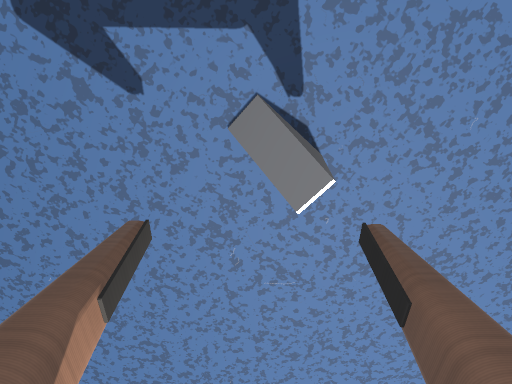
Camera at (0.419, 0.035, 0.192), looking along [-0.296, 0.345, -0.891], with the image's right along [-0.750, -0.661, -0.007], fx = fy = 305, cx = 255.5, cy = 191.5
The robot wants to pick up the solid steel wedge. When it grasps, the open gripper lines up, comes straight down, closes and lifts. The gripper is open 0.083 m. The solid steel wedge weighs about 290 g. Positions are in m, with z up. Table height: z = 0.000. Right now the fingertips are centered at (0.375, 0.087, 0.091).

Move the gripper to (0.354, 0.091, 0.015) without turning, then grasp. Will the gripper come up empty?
Yes

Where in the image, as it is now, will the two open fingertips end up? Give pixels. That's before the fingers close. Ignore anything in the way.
(212, 183) and (341, 185)
